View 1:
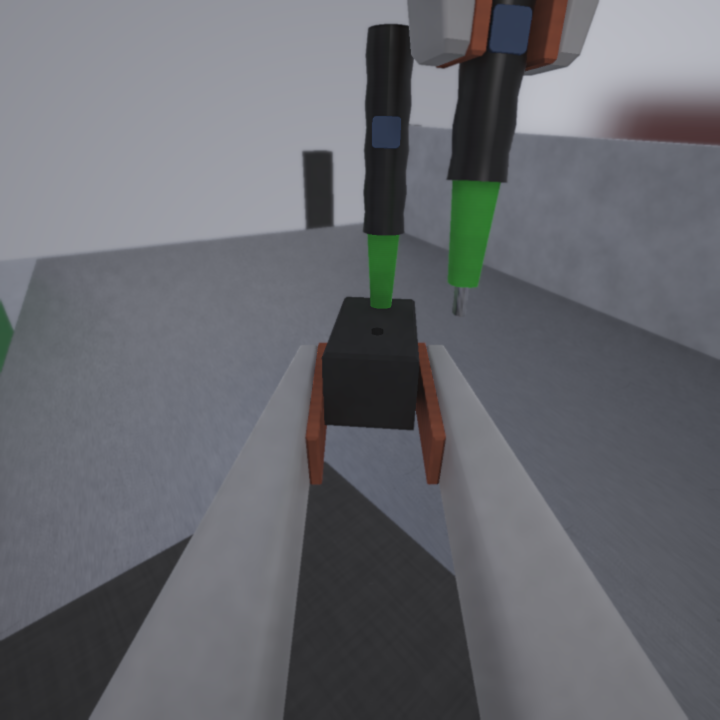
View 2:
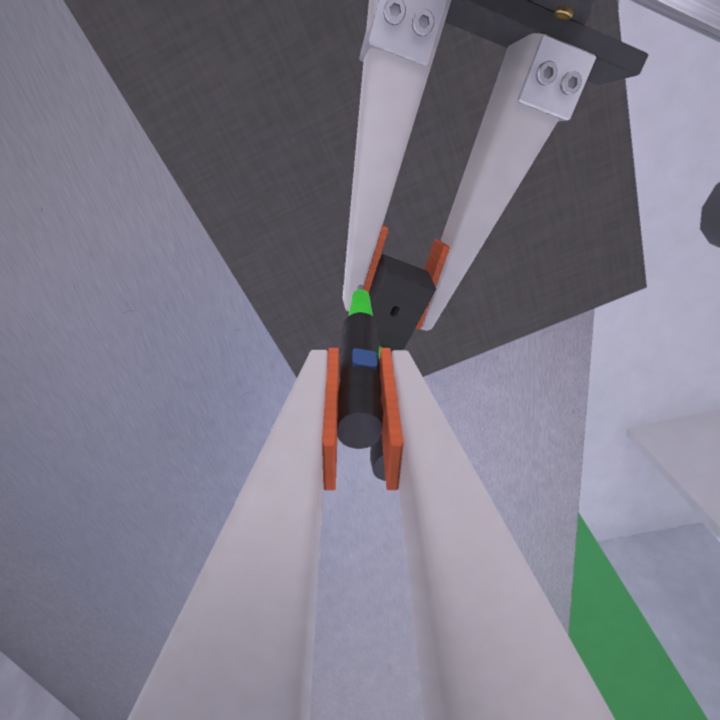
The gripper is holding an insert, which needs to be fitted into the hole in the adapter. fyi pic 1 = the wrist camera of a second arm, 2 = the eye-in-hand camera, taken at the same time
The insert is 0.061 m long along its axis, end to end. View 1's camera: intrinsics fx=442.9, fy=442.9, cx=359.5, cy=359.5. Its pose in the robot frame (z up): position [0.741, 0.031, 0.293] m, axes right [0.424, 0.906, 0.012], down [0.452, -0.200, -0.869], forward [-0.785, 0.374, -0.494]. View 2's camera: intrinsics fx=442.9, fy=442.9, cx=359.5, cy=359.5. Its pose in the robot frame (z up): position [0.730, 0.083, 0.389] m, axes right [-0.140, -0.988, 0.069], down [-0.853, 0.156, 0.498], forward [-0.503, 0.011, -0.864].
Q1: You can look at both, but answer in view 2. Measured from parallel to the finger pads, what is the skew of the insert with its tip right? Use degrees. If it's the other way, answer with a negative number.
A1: 1
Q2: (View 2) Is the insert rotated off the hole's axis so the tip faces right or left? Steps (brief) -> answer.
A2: Tip at [360, 289]
50 mm back along its center line: [359, 396]
If it were straight, that would be at [371, 385]
The difference has a component of 14.1 px left
At about 4.58 px/mm, that's 14.1 / 4.58 = 3.1 mm
Its back end leans asin(3.1 / 50) = 4° that way, so its tip points right
Answer: right
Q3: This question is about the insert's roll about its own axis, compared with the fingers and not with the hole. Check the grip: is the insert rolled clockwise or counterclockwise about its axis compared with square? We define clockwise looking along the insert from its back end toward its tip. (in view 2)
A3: clockwise
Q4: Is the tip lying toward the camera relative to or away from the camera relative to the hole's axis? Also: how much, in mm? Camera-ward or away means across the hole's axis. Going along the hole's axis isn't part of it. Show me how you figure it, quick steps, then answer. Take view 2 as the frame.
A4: View 2: tip at [360, 289], hole at [394, 311]
View 1: tip at [458, 314], hole at [377, 331]
Let g be the gap along the axis, d the offset away from view 2's camera, and s the offset to the right in view 2
s ≈ -9.6 mm
In view 2 it looks -9.3 mm out along the axis: 0.47 g + 0.88 d + 0.06 s = -9.3
In view 1 it looks 3.7 mm out along the axis: 0.93 g + 0.32 d - 0.19 s = 3.7
Solving: g = 6.7 mm, d = -13.5 mm
Answer: toward, 13.5 mm
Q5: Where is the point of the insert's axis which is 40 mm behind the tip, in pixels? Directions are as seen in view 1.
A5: [491, 64]
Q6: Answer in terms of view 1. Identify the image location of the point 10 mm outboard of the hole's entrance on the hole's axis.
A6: [378, 285]
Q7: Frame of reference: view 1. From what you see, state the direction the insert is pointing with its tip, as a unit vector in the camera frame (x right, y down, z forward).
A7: [-0.05, 0.93, 0.37]
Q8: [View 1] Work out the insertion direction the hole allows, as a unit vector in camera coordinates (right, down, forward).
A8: [-0.01, 0.90, 0.44]
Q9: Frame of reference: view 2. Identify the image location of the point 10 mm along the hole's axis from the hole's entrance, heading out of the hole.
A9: [398, 325]
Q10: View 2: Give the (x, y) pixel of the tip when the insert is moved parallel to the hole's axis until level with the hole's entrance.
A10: [359, 280]
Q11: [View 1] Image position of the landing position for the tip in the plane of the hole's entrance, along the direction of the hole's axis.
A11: [454, 346]
